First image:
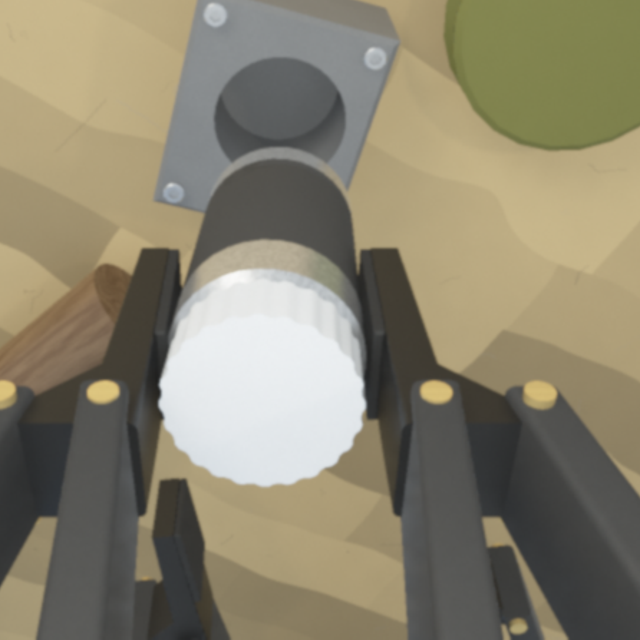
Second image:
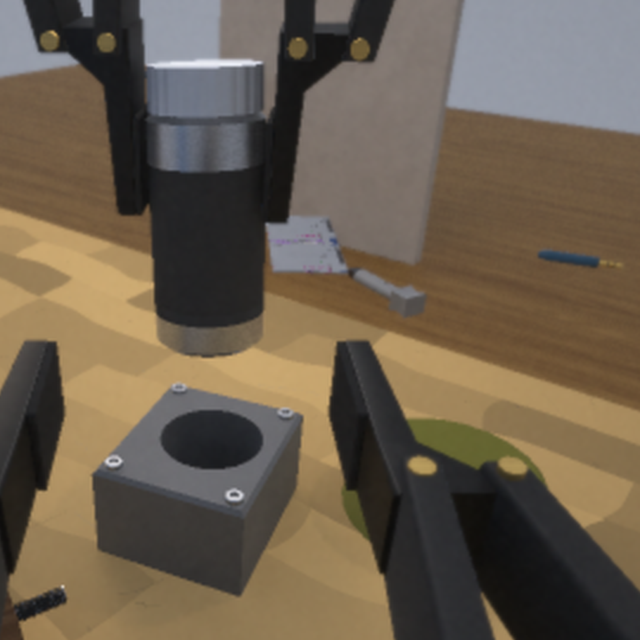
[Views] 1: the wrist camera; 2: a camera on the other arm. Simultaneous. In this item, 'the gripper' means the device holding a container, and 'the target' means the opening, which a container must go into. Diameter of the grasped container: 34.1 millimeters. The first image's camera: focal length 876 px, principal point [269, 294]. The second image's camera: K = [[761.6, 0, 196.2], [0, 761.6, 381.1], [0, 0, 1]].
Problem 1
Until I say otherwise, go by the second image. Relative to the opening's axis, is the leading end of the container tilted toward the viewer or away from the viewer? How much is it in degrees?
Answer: Toward, 5°
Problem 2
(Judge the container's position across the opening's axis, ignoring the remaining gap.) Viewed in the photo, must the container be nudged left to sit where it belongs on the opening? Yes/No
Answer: No
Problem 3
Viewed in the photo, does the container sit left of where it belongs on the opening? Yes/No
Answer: Yes
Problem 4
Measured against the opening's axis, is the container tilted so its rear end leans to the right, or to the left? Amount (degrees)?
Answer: Left, 2°
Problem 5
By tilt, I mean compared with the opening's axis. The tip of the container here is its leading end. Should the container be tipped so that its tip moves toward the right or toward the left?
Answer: Its tip should move toward the left.
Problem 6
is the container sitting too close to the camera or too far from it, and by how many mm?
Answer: too close to the camera, 6.2 mm
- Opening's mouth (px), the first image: [280, 122]
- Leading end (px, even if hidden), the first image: [279, 213]
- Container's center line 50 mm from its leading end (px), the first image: [270, 311]
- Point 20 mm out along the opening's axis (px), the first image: [280, 150]
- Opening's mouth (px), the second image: [211, 437]
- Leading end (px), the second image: [210, 338]
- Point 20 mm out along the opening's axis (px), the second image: [212, 390]
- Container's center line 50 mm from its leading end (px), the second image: [207, 179]
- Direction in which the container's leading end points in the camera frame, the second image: [0.02, 0.90, 0.43]
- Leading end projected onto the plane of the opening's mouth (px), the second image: [208, 448]
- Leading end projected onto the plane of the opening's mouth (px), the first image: [278, 143]
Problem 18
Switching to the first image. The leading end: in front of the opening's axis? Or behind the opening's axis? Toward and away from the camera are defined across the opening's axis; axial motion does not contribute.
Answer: Behind
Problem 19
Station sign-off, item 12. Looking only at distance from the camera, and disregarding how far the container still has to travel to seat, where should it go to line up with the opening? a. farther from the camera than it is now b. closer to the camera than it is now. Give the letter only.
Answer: b
